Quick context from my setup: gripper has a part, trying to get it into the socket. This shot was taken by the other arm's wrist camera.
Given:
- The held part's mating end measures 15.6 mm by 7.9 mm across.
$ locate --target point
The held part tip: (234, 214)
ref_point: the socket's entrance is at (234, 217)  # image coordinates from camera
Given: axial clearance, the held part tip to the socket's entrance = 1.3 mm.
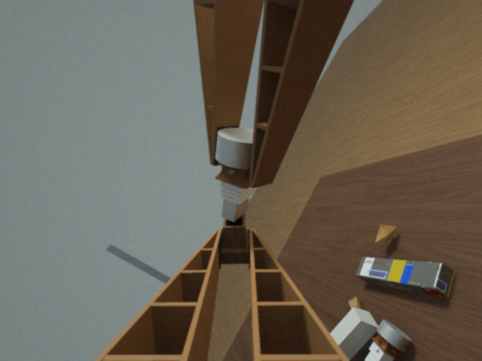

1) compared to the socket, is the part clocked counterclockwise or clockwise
clockwise

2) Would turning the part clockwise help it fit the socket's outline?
No.

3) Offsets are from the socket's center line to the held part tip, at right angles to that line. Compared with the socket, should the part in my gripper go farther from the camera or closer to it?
It should go closer to the camera.

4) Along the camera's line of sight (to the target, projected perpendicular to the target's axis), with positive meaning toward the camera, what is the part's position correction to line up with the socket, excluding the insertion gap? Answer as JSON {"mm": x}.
{"mm": 2}

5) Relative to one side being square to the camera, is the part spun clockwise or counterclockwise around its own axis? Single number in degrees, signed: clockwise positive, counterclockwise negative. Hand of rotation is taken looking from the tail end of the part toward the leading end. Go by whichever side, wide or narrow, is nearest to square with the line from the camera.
25.9

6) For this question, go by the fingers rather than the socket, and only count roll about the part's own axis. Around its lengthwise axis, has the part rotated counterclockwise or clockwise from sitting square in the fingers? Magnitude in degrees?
counterclockwise, 19.9°

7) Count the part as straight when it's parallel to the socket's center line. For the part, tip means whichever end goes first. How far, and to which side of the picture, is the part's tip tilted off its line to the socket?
8.6° to the left

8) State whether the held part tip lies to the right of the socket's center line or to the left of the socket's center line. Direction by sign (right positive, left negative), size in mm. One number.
0

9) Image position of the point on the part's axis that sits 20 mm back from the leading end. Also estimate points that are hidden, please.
(239, 182)

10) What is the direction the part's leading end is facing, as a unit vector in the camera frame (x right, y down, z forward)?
[-0.13, 0.91, 0.39]

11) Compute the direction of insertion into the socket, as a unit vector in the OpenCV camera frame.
[0.02, 0.92, 0.38]

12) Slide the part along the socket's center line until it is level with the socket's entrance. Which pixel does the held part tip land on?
(234, 216)

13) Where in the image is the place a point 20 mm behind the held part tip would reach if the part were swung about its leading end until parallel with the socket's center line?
(233, 181)
